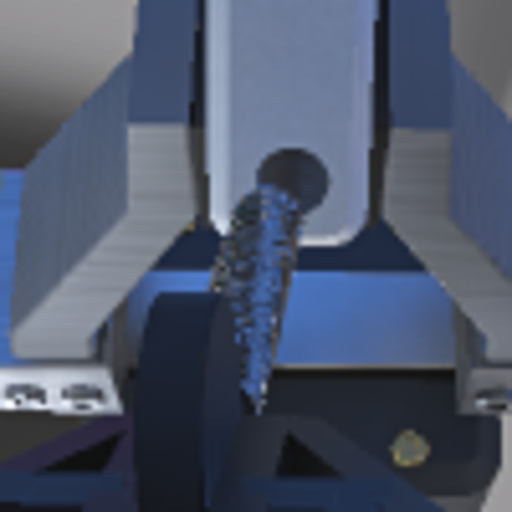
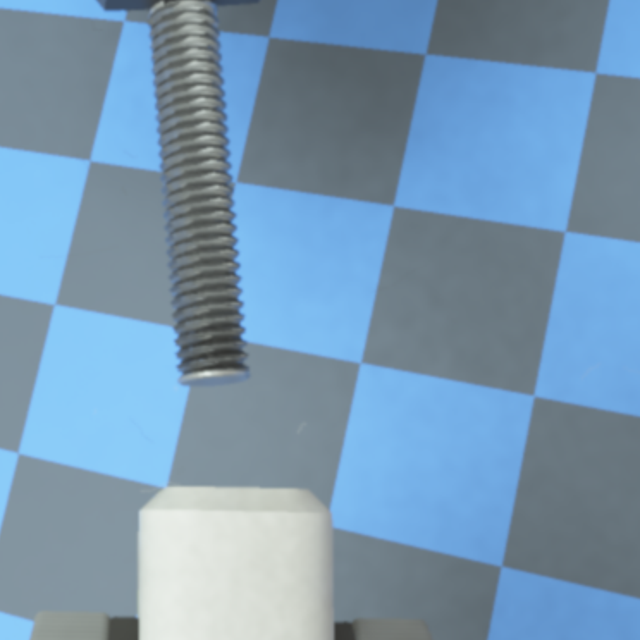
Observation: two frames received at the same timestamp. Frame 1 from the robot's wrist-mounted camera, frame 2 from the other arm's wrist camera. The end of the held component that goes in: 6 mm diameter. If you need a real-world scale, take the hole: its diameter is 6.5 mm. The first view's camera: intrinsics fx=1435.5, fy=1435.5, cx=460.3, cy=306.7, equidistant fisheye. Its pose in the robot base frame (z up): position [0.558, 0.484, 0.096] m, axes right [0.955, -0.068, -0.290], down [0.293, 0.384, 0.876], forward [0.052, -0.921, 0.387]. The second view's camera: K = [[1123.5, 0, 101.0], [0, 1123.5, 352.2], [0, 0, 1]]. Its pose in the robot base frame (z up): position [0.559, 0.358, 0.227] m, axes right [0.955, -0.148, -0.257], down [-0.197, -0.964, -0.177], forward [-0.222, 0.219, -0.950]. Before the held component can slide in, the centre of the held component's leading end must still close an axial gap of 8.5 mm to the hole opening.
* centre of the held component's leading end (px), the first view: [268, 218]
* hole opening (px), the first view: [292, 182]
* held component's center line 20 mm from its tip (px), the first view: [237, 329]
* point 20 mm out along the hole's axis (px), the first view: [289, 284]
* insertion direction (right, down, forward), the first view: [-0.10, -0.46, 0.88]
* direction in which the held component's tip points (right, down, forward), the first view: [-0.01, -0.44, 0.90]
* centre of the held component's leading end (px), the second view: [213, 381]
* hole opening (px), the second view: [237, 489]
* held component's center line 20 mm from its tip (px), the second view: [193, 141]
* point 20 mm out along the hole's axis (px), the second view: [237, 239]
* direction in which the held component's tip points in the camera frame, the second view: [0.07, 0.98, -0.16]
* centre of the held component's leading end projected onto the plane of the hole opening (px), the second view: [213, 489]
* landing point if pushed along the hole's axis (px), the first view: [271, 179]
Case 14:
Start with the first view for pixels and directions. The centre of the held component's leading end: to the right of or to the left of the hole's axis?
left
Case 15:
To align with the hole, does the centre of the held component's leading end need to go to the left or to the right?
right
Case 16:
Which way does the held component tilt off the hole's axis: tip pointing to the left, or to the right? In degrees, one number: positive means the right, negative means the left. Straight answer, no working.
5
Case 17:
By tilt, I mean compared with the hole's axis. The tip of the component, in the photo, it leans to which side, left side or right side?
right
